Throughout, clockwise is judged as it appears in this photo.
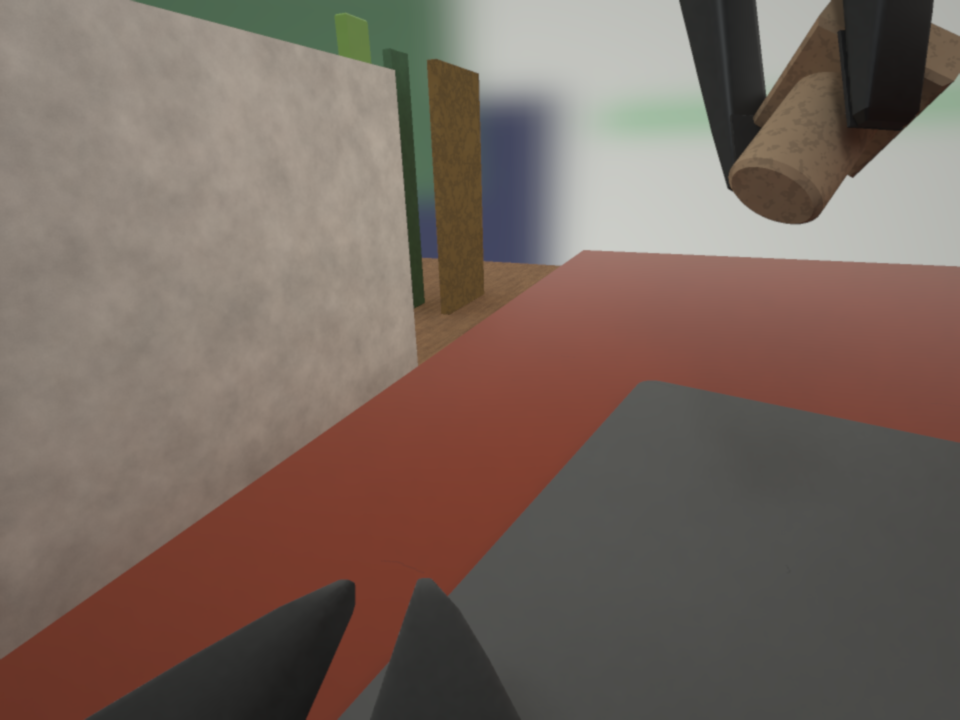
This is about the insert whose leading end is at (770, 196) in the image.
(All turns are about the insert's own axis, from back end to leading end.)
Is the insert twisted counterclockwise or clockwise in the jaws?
counterclockwise

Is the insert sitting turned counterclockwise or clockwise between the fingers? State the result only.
counterclockwise
